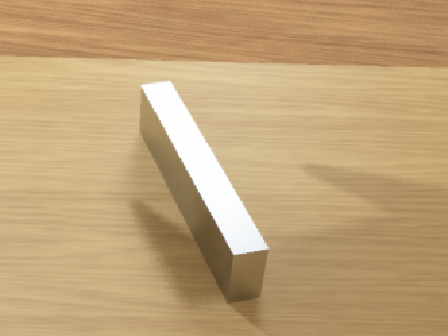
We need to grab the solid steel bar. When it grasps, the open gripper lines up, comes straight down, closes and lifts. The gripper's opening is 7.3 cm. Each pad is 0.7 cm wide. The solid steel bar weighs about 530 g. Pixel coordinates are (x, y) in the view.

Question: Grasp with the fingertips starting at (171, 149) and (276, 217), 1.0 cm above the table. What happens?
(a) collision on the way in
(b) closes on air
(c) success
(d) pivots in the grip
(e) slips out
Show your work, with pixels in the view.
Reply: Way in: a finger hits the solid steel bar at (166, 120).
Answer: a
